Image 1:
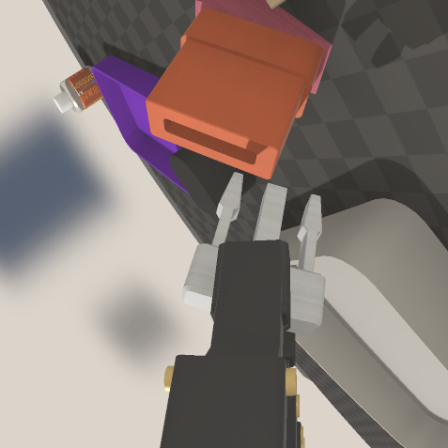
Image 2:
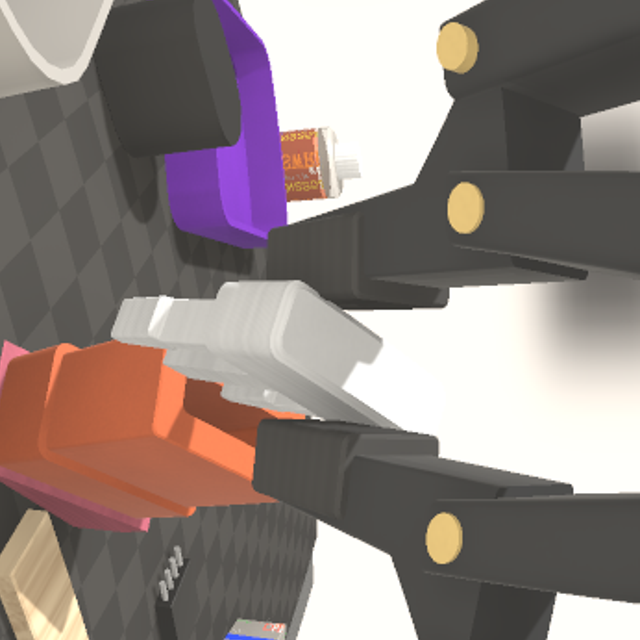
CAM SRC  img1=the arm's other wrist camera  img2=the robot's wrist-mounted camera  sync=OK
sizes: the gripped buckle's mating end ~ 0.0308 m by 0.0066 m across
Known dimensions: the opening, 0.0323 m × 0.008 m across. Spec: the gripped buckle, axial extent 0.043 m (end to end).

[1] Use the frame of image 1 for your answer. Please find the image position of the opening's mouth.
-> [208, 141]
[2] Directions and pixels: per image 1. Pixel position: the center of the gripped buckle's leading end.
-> [275, 191]
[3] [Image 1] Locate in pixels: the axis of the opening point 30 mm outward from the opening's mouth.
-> [167, 222]
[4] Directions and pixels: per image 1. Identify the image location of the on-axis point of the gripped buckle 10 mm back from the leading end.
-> [270, 215]
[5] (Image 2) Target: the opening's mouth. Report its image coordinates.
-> [239, 417]
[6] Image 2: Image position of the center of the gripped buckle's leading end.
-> [181, 351]
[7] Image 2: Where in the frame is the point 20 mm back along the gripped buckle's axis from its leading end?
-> [257, 360]
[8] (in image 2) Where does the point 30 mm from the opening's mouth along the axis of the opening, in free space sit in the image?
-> [374, 395]
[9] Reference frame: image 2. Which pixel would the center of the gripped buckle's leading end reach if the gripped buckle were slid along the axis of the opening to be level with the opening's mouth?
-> [151, 359]
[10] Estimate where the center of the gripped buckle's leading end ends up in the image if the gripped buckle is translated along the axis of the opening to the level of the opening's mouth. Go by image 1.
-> [282, 173]
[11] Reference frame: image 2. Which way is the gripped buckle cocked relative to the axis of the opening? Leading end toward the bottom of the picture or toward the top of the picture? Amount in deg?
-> 11.6 degrees up
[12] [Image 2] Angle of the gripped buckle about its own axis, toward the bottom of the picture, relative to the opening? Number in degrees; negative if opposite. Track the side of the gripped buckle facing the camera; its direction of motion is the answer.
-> -2.8
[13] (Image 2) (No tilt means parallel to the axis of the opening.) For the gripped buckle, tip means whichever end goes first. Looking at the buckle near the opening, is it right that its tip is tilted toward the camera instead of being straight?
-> No
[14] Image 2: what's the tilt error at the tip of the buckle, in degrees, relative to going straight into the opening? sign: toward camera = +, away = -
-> -15.1°
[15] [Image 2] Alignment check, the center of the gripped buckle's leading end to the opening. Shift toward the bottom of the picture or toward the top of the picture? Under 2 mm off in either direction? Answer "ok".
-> Down
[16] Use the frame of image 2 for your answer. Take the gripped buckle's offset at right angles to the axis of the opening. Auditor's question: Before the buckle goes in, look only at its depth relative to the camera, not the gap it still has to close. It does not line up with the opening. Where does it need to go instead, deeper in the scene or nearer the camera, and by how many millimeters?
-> Deeper in the scene, 21.8 mm
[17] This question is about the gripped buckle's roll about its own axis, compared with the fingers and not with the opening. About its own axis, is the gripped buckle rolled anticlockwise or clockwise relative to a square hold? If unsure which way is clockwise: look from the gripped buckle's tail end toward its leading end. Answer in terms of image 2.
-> Clockwise
